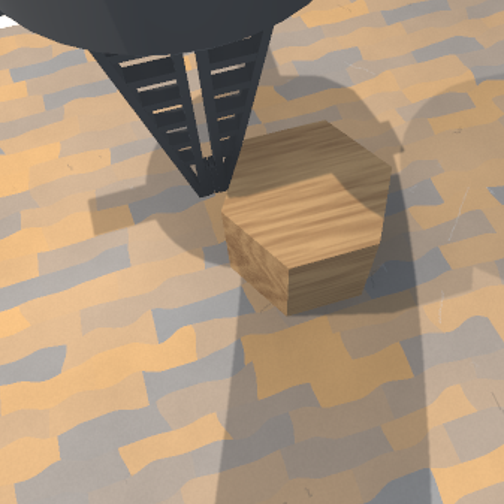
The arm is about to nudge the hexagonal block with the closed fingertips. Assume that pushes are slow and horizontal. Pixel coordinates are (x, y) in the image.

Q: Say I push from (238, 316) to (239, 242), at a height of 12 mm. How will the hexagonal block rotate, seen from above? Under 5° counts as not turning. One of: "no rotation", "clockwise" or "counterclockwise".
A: clockwise
